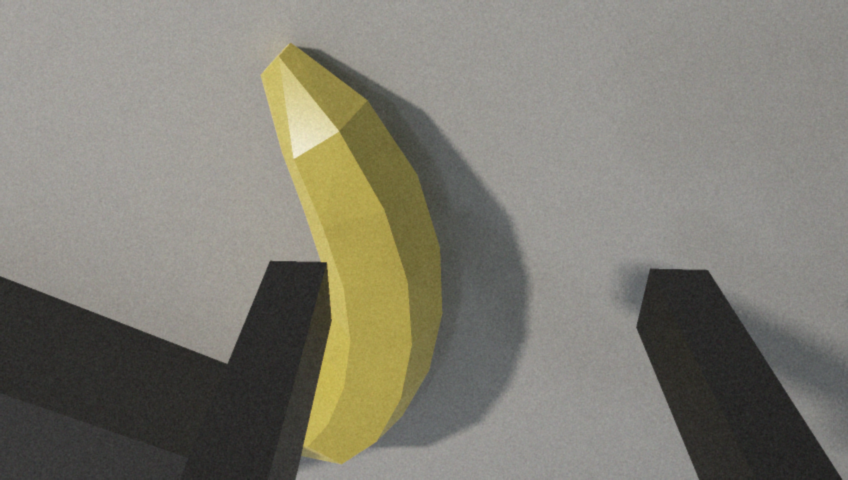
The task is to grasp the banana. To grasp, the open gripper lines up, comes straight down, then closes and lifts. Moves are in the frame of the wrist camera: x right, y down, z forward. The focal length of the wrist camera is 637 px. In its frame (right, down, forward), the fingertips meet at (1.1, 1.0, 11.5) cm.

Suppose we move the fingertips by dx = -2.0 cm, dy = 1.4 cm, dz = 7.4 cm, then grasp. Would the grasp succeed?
Yes.

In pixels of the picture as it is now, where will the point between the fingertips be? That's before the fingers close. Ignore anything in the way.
(395, 318)

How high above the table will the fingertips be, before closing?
1.0 cm
